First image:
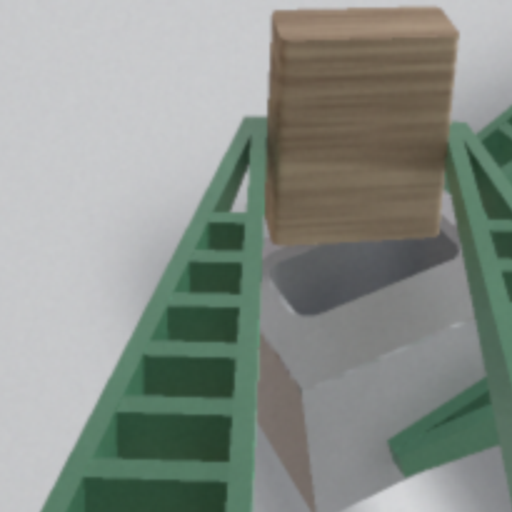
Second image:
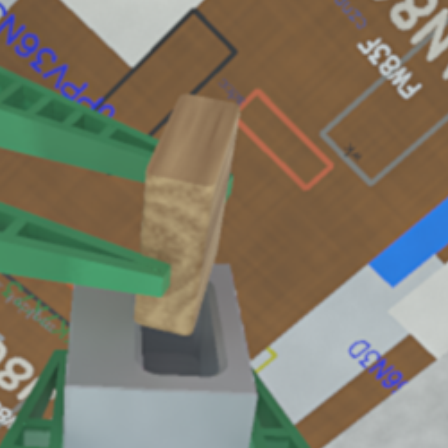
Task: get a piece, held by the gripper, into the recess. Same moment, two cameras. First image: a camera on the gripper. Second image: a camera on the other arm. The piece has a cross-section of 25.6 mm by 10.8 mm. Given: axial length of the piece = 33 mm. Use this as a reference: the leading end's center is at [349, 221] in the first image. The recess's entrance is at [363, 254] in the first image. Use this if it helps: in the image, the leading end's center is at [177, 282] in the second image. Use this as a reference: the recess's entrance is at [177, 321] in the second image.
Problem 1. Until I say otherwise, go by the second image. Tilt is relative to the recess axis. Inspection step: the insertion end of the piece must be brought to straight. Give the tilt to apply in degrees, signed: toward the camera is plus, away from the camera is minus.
9°
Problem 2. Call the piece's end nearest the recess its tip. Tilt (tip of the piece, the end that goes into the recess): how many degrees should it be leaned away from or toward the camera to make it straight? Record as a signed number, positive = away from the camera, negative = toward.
-9°
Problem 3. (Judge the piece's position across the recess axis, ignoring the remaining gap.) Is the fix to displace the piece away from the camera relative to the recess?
No
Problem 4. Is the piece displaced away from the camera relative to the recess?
Yes
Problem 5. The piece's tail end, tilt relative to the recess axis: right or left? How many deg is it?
right, 1°
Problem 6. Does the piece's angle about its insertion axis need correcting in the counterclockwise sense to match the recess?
Yes.
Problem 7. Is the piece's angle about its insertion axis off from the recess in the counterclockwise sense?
No.
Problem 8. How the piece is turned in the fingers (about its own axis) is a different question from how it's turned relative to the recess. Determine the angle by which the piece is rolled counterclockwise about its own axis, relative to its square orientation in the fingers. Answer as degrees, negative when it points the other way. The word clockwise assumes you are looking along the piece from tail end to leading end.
10
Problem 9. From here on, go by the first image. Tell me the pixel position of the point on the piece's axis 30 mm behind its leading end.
[363, 40]
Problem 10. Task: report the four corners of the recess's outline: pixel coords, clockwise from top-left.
[261, 261], [419, 201], [466, 247], [300, 315]
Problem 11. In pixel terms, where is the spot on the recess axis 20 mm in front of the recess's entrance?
[353, 146]
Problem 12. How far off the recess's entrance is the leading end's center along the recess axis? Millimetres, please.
8 mm
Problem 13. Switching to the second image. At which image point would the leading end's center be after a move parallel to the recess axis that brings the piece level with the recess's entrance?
[174, 314]
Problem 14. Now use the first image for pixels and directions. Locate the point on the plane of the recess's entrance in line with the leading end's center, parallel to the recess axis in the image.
[353, 261]
